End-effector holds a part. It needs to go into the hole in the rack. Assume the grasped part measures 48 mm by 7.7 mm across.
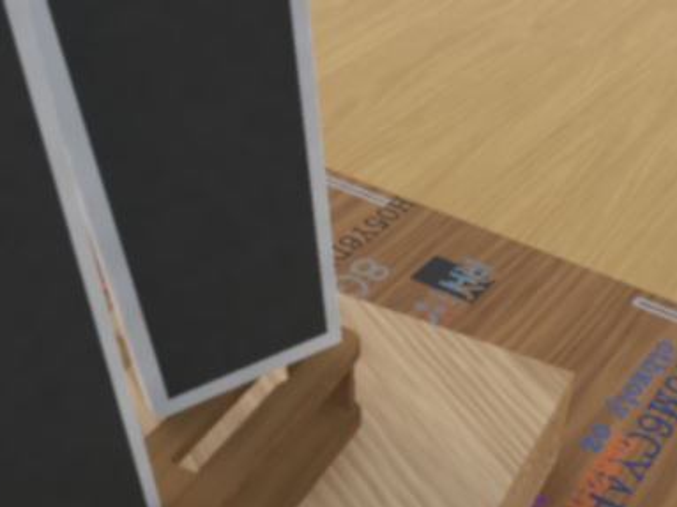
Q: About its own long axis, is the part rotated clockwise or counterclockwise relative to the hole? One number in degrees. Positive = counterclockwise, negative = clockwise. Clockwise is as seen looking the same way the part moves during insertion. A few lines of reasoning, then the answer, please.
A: Across its tip, its midline runs from (153, 411) to (333, 335)
Matched to the hole, that would run from (186, 437) to (299, 314)
So it's rolled about 30° clockwise
Answer: -30
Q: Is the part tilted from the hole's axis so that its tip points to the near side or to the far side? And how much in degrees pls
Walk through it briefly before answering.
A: If it were straight, the part would be seen about 48° from end-on
It's seen about 48° from end-on
Its upper end leans 48 - 48 = 0°
Answer: 0 degrees
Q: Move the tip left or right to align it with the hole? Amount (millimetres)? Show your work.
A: Tip at (247, 371), hole at (247, 399)
Gap along the axis ≈ 4.7 mm
Pushed straight in, it lands at (249, 386)
Its miss has a component of 3.6 px right
Scale that way ≈ 4.27 px/mm
Offset = 3.6 / 4.27 = 0.8 mm
Answer: 0.8 mm left
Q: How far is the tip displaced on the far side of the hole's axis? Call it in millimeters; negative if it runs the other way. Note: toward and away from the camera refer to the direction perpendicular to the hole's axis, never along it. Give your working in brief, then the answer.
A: Tip at (247, 371), hole at (247, 399)
Gap along the axis ≈ 4.7 mm
Pushed straight in, it lands at (249, 386)
Its miss has a component of 12.5 px to the far side
Scale that way ≈ 2.88 px/mm
Offset = 12.5 / 2.88 = 4.3 mm
Answer: 4.3
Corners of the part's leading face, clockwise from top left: (148, 403), (327, 328), (339, 342), (158, 419)
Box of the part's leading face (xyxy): [148, 328, 339, 419]
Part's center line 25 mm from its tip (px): (229, 287)
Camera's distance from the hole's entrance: 21.3 cm
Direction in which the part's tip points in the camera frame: [0.03, 0.68, 0.73]
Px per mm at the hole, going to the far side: 2.9
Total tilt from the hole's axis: 3 degrees
